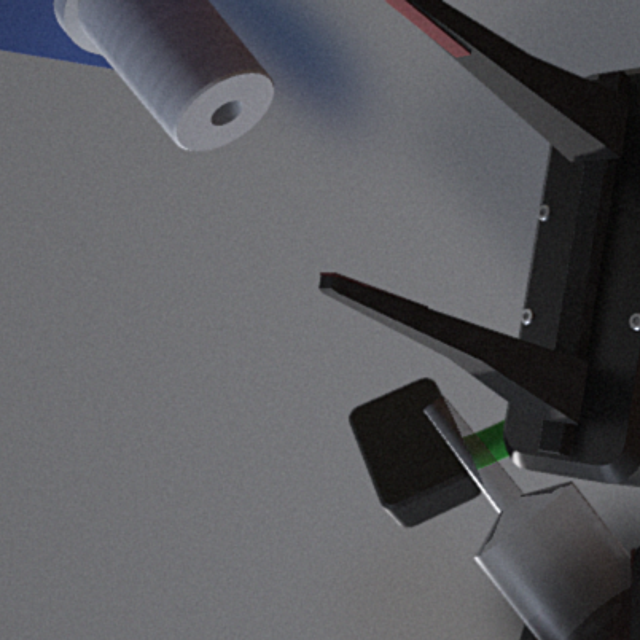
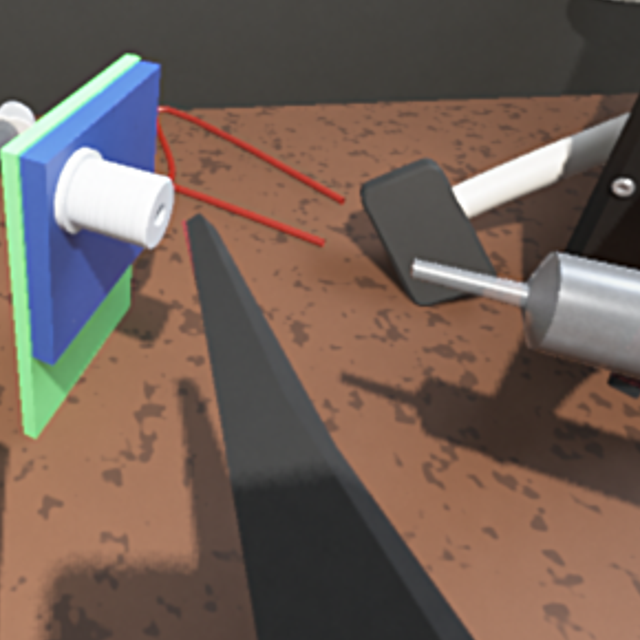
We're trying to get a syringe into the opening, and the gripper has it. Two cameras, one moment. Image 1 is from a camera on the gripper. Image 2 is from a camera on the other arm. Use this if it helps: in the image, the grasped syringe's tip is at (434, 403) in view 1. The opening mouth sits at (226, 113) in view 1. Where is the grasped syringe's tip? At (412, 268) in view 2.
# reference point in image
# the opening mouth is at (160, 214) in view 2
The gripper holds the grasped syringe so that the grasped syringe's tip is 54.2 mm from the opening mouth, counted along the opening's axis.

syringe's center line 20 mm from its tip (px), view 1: (513, 505)
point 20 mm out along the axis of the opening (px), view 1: (312, 218)
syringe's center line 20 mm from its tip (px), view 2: (525, 296)
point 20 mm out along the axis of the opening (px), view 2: (242, 238)
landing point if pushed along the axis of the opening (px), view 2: (167, 199)
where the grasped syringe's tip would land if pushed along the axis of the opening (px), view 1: (200, 119)
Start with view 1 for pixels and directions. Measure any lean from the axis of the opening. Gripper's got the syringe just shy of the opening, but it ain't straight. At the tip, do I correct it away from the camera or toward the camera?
Toward
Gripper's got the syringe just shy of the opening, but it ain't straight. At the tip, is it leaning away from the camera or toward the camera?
Away
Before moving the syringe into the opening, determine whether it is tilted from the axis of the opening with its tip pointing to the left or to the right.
right
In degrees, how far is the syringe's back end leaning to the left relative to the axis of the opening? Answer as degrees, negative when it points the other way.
2
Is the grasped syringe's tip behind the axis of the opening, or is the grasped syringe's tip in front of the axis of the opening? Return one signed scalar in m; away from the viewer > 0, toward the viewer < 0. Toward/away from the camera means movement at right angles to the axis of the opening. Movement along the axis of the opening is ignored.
-0.003
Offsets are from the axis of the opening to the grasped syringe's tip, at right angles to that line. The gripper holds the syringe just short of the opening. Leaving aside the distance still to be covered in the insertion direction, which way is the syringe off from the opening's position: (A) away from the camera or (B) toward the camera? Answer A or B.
B
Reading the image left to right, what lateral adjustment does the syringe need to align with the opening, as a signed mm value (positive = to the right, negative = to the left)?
+4 mm
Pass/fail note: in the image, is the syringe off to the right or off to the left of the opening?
Off to the left
